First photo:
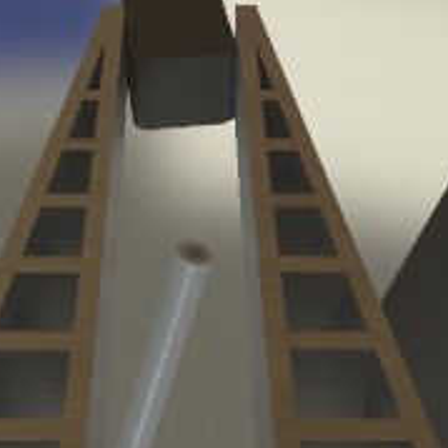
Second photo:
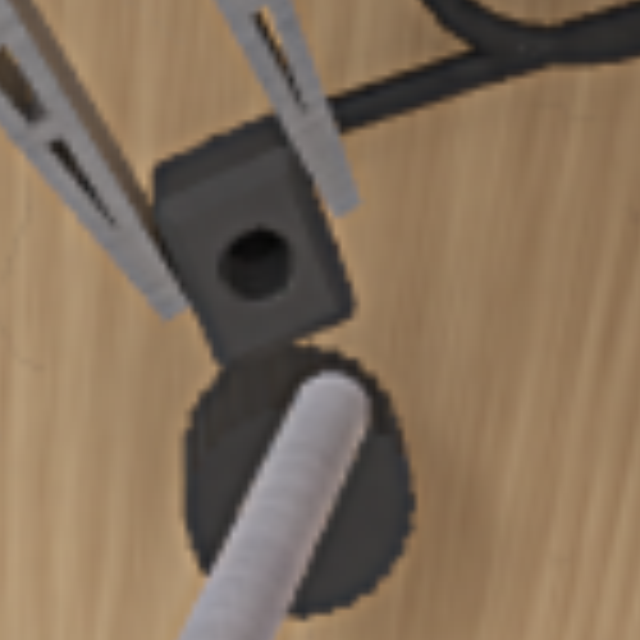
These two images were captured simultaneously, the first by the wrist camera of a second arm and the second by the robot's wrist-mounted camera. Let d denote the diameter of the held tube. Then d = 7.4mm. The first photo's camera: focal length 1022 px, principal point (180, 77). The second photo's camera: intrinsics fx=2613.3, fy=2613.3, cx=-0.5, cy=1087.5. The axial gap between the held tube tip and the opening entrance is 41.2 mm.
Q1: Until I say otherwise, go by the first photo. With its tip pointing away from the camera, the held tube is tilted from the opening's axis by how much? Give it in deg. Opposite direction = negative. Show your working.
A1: Tip at (194, 252)
50 mm back along its center line: (140, 425)
If it were straight, that would be at (193, 406)
The difference has a component of 23.8 px towards the camera
At about 3.76 px/mm, that's 23.8 / 3.76 = 6.3 mm
Its tail end leans asin(6.3 / 50) = 7° that way, so its tip points away from the camera
Final answer: 7

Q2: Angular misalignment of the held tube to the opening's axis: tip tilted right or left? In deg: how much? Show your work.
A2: Tip at (194, 252)
50 mm back along its center line: (140, 425)
If it were straight, that would be at (193, 406)
The difference has a component of 52.1 px left
At about 4.39 px/mm, that's 52.1 / 4.39 = 11.9 mm
Its tail end leans asin(11.9 / 50) = 14° that way, so its tip points right
Final answer: 14° right
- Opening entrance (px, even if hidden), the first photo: (178, 98)
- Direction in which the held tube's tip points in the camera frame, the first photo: [0.24, -0.85, -0.46]
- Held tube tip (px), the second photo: (332, 410)
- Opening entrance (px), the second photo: (259, 266)
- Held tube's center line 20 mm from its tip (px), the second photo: (294, 493)
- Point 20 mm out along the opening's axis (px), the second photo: (273, 329)
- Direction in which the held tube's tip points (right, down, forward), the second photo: [0.27, -0.58, 0.77]
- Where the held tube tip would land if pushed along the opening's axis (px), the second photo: (296, 271)
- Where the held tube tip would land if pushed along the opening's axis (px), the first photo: (196, 89)
